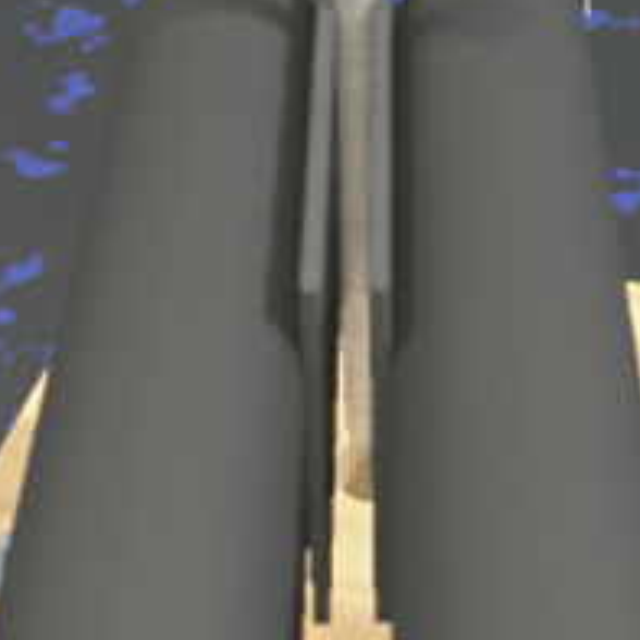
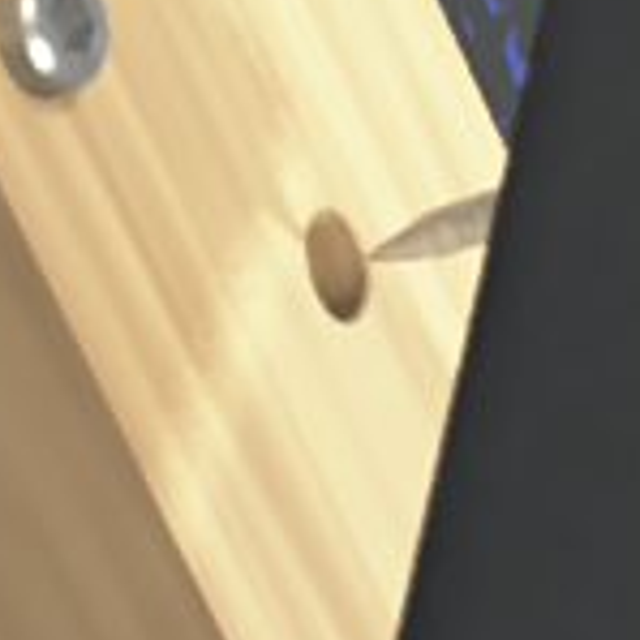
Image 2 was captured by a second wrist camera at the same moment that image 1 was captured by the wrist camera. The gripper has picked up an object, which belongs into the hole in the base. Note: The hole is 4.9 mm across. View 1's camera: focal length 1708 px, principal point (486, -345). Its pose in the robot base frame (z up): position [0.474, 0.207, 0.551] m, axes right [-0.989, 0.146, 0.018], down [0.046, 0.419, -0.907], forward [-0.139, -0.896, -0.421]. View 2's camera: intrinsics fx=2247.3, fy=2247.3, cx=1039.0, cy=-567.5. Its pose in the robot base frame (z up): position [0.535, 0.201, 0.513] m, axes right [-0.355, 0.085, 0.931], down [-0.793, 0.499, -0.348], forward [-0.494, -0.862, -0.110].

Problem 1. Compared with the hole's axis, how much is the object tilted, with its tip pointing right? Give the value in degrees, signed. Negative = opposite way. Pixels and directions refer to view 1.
0
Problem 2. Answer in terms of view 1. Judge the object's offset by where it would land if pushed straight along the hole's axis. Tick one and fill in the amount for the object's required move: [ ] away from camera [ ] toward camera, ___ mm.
Away from camera, 1.1 mm
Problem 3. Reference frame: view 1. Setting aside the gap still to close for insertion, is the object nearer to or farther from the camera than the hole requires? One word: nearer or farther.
nearer
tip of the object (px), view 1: (362, 458)
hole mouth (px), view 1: (373, 465)
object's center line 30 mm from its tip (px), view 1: (355, 57)
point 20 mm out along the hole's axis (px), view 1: (369, 215)
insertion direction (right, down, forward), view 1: [-0.02, 0.91, 0.42]
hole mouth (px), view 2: (338, 262)
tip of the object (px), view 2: (366, 258)
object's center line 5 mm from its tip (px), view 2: (471, 222)
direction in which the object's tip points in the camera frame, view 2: [-0.93, 0.35, 0.11]
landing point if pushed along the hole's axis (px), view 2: (326, 272)
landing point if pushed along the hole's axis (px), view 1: (362, 480)
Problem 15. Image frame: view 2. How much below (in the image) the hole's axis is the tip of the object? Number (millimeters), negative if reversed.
+0.2
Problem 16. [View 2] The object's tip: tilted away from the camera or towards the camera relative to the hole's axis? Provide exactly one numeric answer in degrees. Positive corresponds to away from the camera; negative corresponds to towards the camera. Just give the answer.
0
